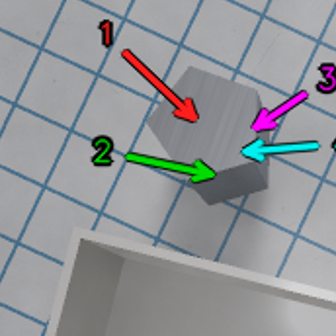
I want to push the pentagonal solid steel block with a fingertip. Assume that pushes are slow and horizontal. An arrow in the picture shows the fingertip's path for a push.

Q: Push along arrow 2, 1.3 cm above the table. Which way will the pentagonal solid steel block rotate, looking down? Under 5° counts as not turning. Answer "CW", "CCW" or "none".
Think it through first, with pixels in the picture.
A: The push goes from (128, 156) to (210, 174).
In the picture, it goes mostly right.
The center of mass is at (217, 141). Projected to the push's height, it's at (221, 147).
The push's line passes below the center of mass.
Pushing right, below the center of mass, turns it counterclockwise.
Answer: CCW
